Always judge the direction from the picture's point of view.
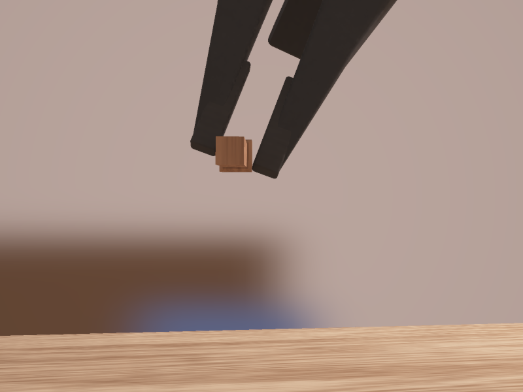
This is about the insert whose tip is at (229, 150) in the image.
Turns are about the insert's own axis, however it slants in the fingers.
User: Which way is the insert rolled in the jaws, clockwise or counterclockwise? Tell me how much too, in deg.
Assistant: 20° counterclockwise
